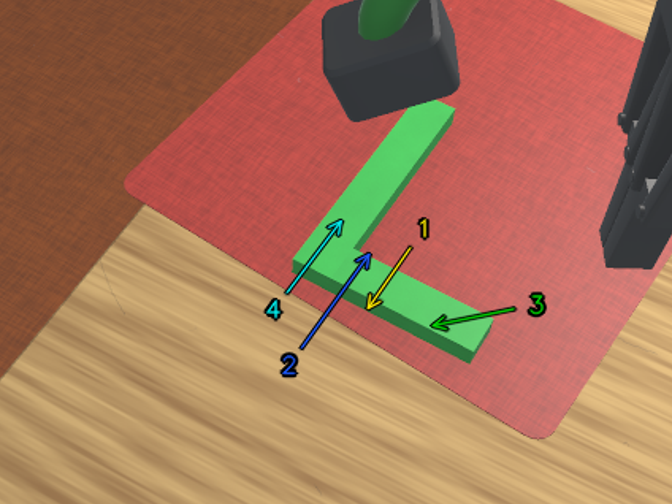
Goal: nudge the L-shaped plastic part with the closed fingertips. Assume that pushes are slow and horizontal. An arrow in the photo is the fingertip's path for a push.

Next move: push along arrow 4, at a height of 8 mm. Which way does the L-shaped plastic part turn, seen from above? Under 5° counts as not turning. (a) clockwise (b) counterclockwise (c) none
a
